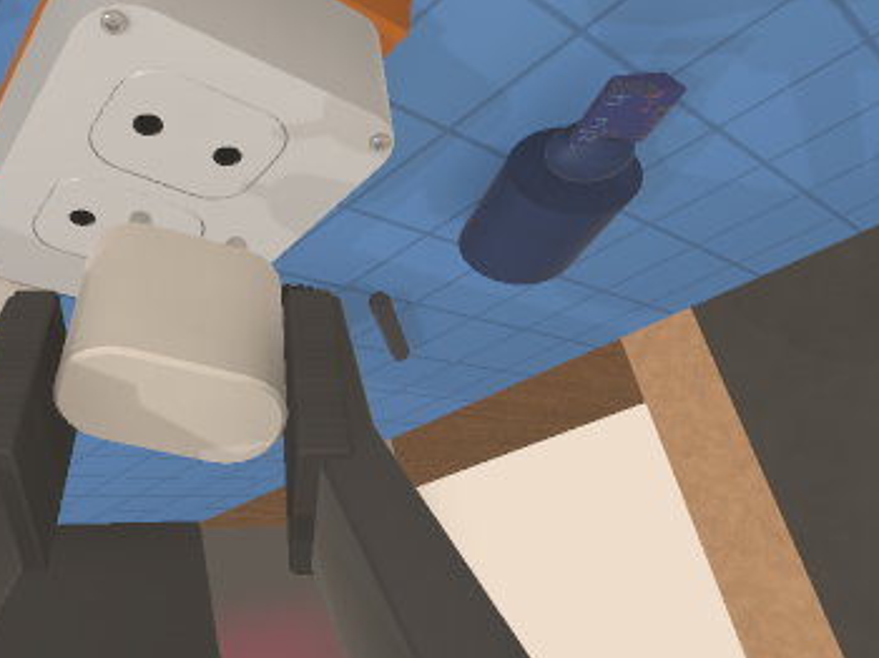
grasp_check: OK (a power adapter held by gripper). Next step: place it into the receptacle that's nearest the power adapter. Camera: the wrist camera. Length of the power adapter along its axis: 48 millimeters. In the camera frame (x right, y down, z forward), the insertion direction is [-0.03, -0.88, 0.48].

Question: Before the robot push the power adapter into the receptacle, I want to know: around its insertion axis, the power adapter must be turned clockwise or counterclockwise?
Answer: Clockwise

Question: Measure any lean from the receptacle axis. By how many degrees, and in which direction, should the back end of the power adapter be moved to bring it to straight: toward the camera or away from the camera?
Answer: 21°, away from the camera

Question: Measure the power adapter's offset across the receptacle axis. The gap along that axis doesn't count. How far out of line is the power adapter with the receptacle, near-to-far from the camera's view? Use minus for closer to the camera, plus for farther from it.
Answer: -2.7 mm

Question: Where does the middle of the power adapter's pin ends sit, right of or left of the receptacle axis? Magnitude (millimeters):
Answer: 0.2 mm right

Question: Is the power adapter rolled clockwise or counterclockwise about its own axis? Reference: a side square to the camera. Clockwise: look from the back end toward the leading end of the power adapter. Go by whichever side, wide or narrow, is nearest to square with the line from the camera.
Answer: clockwise

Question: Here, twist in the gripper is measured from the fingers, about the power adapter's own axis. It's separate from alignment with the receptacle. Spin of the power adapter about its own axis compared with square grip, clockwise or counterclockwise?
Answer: clockwise

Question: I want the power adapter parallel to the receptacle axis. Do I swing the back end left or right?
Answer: right

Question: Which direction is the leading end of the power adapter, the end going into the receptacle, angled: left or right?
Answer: right
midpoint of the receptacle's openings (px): (188, 141)
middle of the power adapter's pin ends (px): (189, 231)
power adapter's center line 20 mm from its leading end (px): (183, 294)
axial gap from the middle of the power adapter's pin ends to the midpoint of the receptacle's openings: 25.6 mm
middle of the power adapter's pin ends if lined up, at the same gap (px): (187, 240)
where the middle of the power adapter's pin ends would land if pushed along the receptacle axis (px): (190, 132)
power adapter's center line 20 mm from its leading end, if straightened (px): (188, 321)
